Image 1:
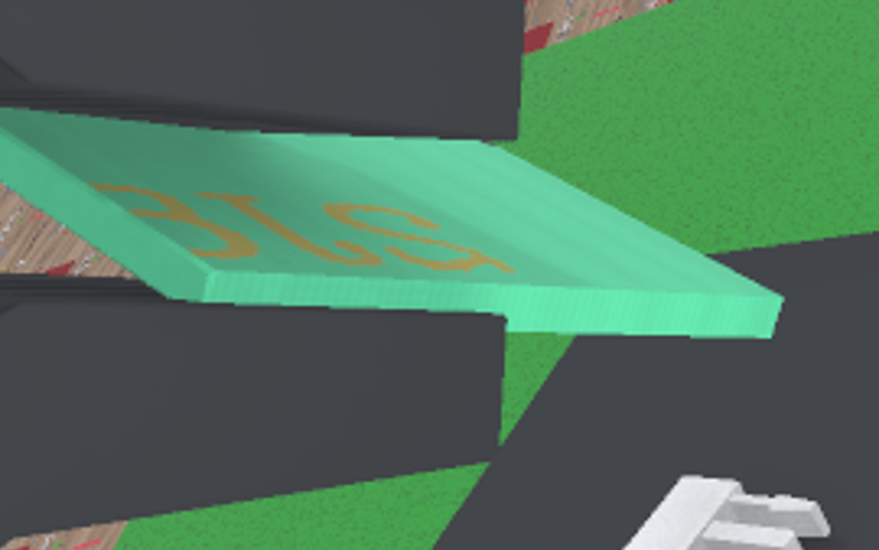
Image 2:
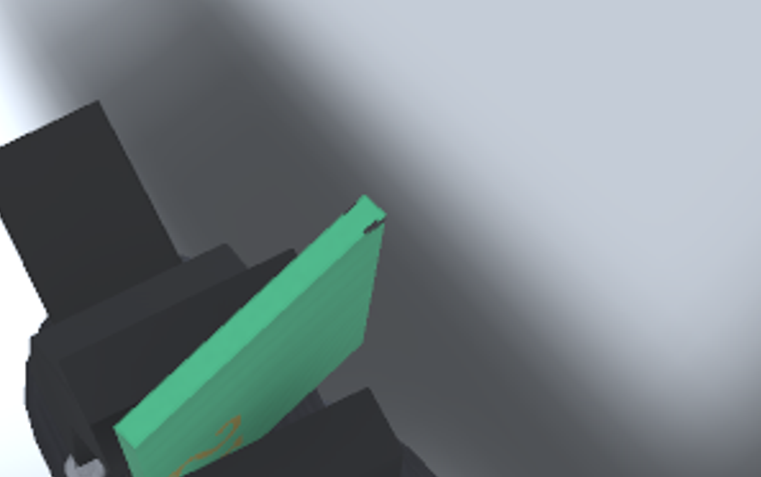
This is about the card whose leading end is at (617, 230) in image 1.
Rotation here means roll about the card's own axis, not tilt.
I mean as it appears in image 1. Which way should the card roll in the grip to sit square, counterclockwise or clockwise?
Counterclockwise

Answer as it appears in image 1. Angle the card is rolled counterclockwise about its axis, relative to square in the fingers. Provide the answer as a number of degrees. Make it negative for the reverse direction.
-18

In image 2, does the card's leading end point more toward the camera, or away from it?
Toward

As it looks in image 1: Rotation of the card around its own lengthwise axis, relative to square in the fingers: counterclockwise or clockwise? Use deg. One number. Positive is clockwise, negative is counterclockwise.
+18

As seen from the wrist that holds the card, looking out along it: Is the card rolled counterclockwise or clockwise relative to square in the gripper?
Clockwise
